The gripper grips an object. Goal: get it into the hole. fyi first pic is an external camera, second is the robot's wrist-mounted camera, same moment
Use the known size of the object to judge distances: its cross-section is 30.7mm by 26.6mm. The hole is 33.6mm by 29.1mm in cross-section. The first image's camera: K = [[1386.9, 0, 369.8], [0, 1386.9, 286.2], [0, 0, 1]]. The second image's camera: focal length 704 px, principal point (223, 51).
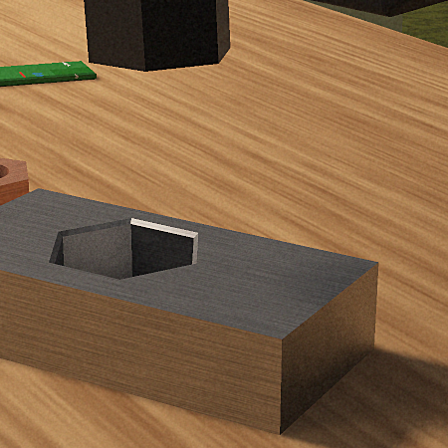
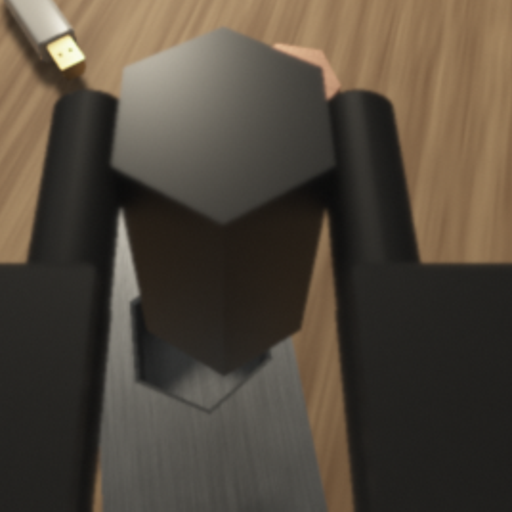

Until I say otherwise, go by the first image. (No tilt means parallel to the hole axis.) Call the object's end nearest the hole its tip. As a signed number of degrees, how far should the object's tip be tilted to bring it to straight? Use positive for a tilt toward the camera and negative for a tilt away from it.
-2°
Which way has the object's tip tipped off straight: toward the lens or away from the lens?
Toward the lens, by 2°.
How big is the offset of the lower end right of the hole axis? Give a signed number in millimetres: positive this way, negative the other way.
8
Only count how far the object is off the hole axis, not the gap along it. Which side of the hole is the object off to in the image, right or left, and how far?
Right, 8 mm
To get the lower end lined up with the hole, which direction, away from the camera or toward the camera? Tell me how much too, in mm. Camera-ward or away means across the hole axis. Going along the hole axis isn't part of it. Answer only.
0 mm
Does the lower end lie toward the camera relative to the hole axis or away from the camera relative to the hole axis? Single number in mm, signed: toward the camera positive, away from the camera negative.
0
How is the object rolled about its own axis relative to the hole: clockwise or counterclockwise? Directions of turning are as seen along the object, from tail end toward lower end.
Clockwise
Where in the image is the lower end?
(161, 55)
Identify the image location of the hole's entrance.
(125, 247)
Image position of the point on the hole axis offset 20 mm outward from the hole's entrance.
(123, 160)
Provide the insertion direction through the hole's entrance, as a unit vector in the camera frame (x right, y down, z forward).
[-0.05, 0.92, 0.40]
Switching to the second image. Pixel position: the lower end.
(224, 287)
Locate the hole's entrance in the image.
(199, 330)
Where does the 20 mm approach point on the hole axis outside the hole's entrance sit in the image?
(196, 299)
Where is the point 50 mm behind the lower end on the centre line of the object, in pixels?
(223, 119)
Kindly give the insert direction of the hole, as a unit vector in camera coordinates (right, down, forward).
[0.00, 0.63, 0.78]
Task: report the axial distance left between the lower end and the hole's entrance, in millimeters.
43 mm
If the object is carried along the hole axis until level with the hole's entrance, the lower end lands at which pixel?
(224, 356)
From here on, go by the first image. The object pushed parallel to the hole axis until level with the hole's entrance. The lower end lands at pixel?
(163, 246)
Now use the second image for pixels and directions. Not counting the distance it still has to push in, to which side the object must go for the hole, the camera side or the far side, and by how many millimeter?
To the far side, 6 mm.
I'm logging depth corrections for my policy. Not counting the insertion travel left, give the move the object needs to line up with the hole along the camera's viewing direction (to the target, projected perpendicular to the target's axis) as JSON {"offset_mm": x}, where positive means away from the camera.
{"offset_mm": 6}
